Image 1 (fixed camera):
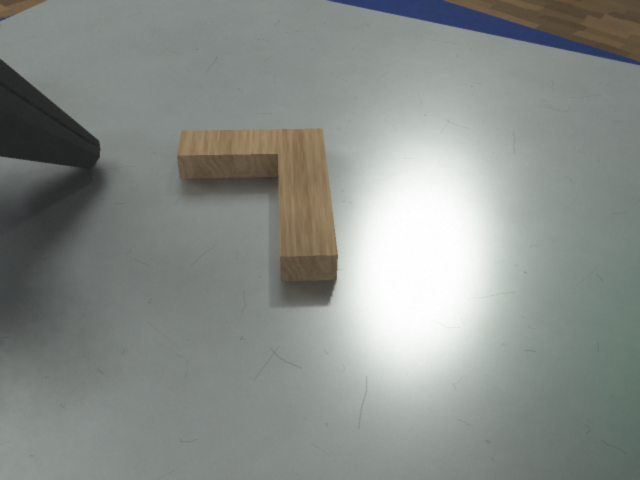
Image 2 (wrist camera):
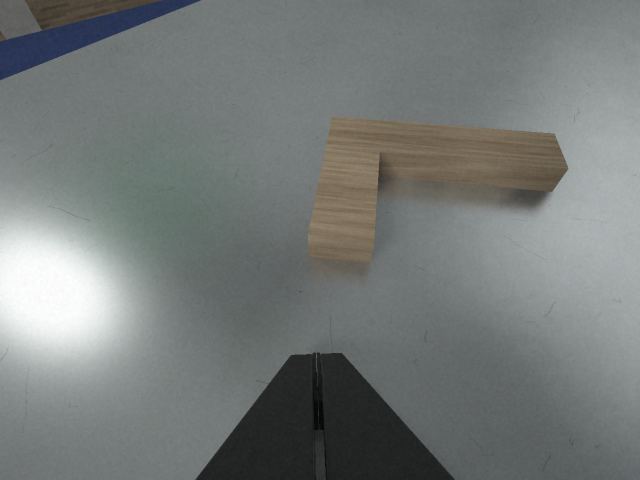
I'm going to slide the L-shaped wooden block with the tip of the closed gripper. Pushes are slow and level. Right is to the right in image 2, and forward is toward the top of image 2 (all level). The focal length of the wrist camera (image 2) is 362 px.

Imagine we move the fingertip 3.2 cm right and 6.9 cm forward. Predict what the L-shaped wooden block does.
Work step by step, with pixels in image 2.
The push goes from (316, 365) to (391, 205).
In image 2, it goes mostly up.
The center of mass is at (410, 167).
The push's line passes through the center of mass.
Pushing up, through the center of mass, slides it with almost no turn.
Answer: It slides along with almost no turn.
